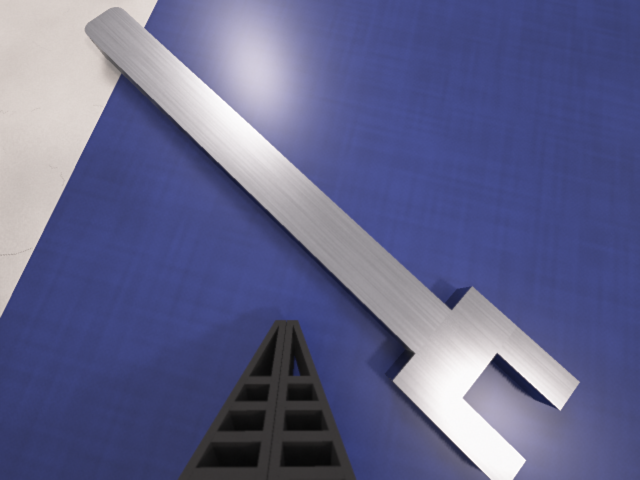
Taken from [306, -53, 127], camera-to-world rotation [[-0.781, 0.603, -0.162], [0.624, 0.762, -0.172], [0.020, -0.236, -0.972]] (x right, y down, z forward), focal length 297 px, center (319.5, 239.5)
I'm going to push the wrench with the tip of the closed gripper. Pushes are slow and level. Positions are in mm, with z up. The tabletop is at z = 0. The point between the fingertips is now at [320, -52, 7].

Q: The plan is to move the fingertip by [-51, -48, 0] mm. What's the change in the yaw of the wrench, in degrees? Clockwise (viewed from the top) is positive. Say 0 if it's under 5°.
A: 0

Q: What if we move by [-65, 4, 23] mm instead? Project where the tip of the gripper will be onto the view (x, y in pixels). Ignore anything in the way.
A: [442, 226]
